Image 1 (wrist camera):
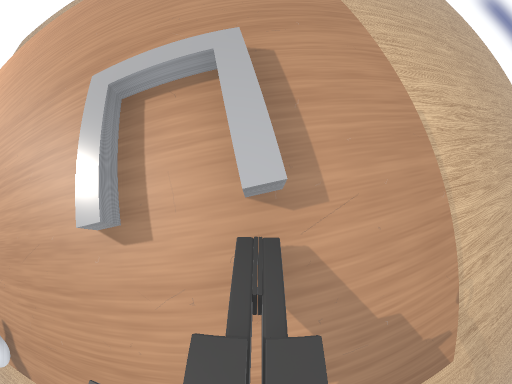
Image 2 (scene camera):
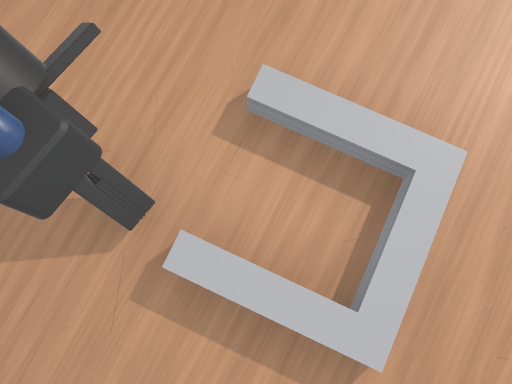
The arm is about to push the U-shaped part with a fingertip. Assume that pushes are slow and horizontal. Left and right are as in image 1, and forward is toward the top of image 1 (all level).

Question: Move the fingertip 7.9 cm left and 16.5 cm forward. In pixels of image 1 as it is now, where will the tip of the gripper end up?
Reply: (170, 52)

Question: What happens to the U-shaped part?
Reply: It slides, and turns counterclockwise by about 10° (seen from above).
